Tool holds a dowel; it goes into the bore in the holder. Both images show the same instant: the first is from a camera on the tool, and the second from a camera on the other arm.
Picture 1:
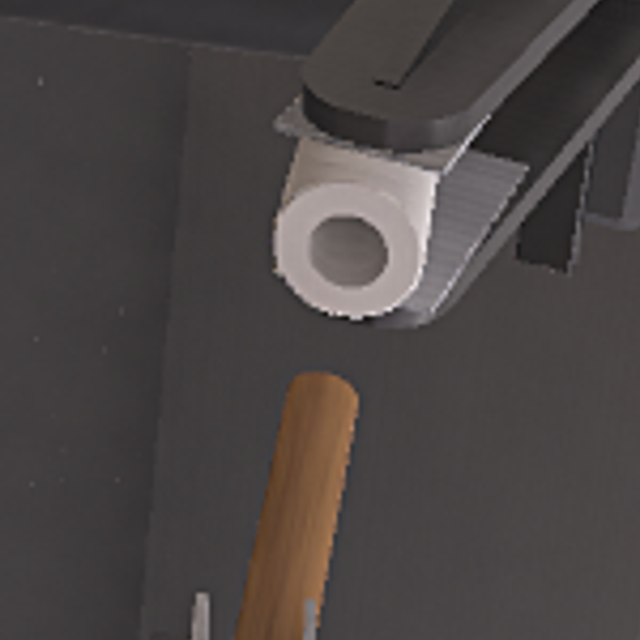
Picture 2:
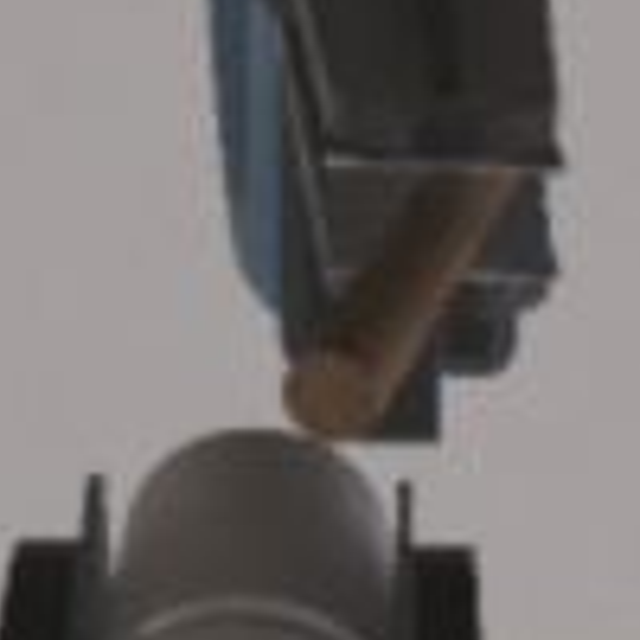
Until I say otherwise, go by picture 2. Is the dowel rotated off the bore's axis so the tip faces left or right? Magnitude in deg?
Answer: 15° left
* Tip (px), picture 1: (322, 396)
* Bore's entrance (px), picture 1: (347, 252)
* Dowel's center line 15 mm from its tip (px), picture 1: (300, 508)
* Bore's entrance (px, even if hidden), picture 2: (259, 543)
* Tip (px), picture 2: (329, 399)
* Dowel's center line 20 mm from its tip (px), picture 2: (395, 295)
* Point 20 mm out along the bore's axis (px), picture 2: (270, 413)
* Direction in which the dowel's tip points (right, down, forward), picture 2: [-0.14, 0.52, -0.84]
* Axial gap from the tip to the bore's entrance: 23.0 mm
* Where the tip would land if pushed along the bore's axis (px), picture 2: (324, 547)
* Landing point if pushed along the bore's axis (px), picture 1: (347, 284)
